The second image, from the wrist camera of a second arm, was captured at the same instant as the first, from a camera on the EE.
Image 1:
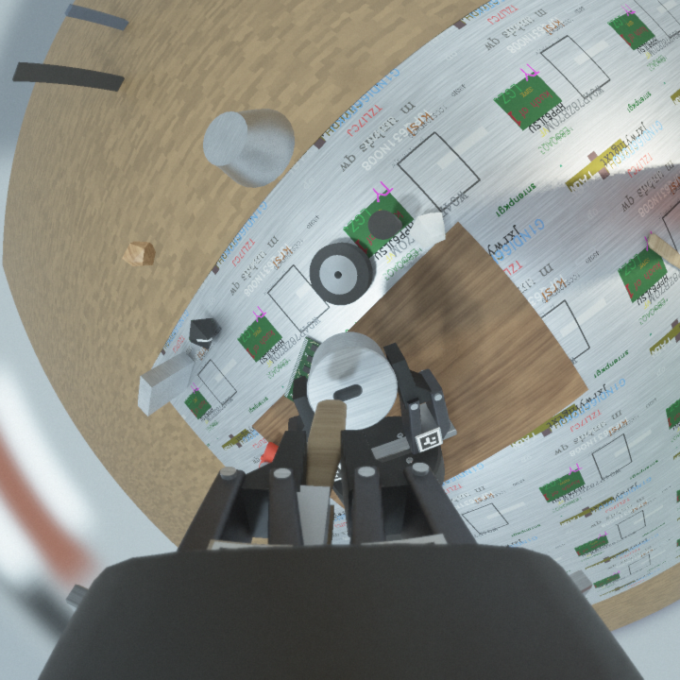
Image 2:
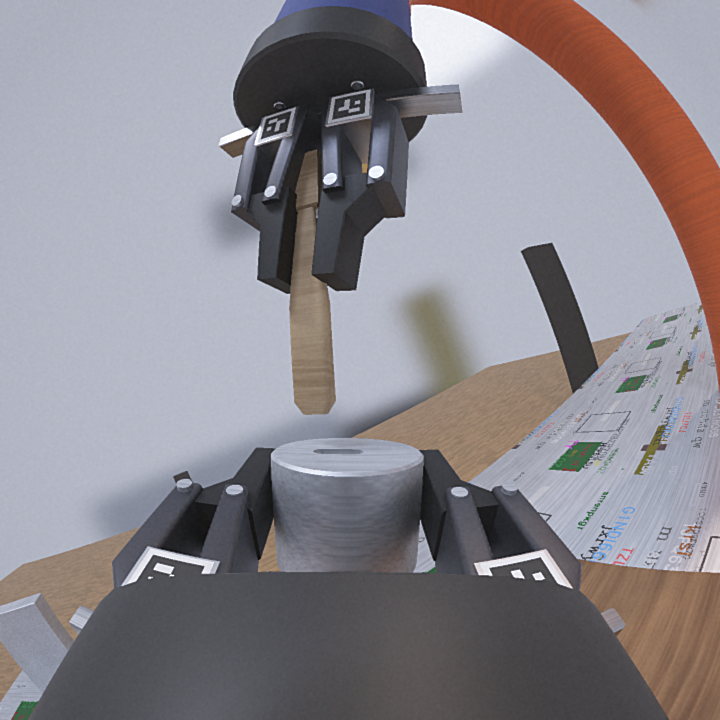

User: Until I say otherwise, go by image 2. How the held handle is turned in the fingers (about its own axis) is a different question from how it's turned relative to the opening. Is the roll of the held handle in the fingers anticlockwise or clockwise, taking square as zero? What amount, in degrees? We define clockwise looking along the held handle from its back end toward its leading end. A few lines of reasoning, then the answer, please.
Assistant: Across its leading end, its midline runs from (304, 414) to (327, 413)
Square in the fingers, that would run from (304, 414) to (327, 413)
So it's rolled about 0°
Answer: 0 degrees
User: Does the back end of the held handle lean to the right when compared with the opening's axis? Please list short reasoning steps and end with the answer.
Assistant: Leading end at (315, 414)
50 mm back along its center line: (307, 264)
If it were straight, that would be at (319, 264)
The difference has a component of 11.5 px to the left
At about 2.95 px/mm, that's 11.5 / 2.95 = 3.9 mm
Its back end leans asin(3.9 / 50) = 4° that way, so its leading end points to the right
Answer: No
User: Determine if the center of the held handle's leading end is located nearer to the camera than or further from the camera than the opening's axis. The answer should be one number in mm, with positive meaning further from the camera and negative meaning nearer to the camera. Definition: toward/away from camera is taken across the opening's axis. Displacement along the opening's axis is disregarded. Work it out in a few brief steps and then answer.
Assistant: Image 2: leading end at (315, 414), opening at (338, 451)
Image 1: leading end at (332, 402), opening at (347, 393)
Let g be the gap along the axis, d the offset away from image 2's camera, and s the offset to the right in image 2
s ≈ -7.4 mm
In image 2 it looks 12.1 mm out along the axis: 0.97 g + 0.23 d + 0.01 s = 12.1
In image 1 it looks 3.6 mm out along the axis: 0.39 g - 0.88 d - 0.28 s = 3.6
Solving: g = 11.7 mm, d = 3.5 mm
Answer: 3.5
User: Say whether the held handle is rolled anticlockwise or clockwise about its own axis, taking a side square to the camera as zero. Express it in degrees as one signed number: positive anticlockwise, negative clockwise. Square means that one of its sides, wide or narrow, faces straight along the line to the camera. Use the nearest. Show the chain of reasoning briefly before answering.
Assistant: Across its leading end, its midline runs from (304, 414) to (327, 413)
Square to the camera, that would run from (302, 414) to (328, 413)
So it's rolled about 27° clockwise
Answer: -27
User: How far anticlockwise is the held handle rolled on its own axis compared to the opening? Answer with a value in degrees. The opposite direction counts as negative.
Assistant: -21
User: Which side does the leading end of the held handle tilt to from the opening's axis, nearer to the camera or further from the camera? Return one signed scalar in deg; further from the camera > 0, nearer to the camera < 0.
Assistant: 0
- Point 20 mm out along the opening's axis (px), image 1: (349, 409)
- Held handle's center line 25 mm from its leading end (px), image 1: (328, 428)
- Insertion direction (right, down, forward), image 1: [-0.02, -0.22, 0.98]
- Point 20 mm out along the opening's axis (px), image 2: (339, 389)
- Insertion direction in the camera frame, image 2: [-0.01, 1.00, -0.05]
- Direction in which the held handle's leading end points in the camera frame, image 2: [0.06, 1.00, -0.03]
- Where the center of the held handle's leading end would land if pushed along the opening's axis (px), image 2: (315, 449)
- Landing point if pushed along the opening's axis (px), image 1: (332, 393)
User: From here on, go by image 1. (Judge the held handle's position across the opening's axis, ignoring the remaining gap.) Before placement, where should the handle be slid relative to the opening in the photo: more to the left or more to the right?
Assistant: It should be slid more to the right.
